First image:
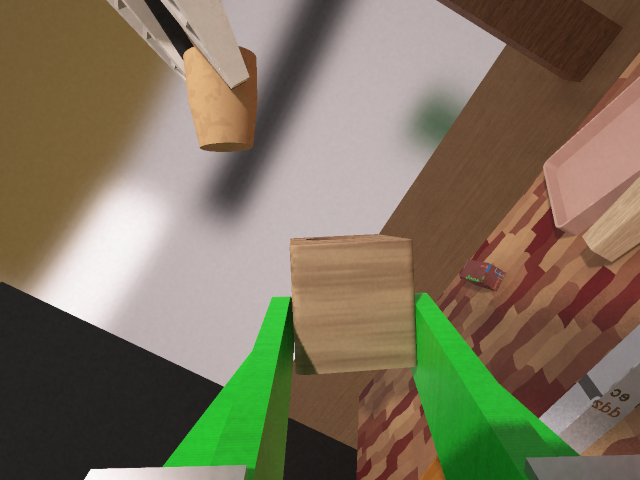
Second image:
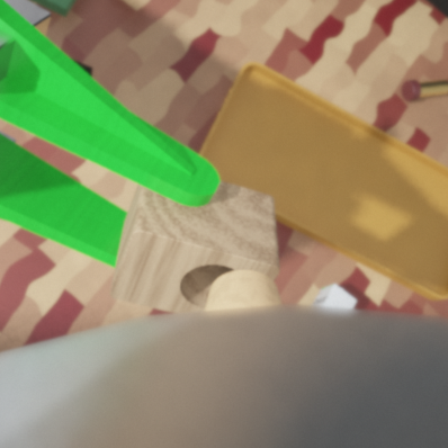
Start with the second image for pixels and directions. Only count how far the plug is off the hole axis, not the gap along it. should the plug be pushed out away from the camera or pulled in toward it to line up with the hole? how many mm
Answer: pushed out away from the camera, 28.8 mm

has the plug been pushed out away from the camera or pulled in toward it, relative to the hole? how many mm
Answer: pulled in toward the camera, 28.8 mm

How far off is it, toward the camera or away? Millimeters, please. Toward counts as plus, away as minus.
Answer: +28.8 mm

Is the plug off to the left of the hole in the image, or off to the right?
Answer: It's off to the right.

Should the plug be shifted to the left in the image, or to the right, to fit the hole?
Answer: It should be shifted to the left.
